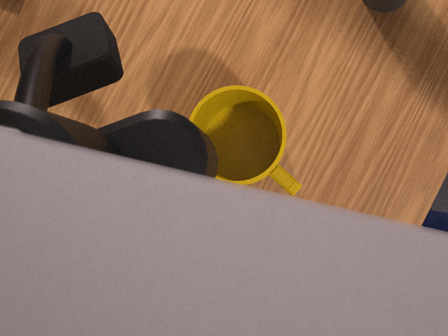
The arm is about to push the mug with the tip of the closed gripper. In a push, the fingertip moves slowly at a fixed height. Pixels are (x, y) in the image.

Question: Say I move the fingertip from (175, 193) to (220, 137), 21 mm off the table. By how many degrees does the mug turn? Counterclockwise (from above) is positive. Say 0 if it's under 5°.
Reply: -32
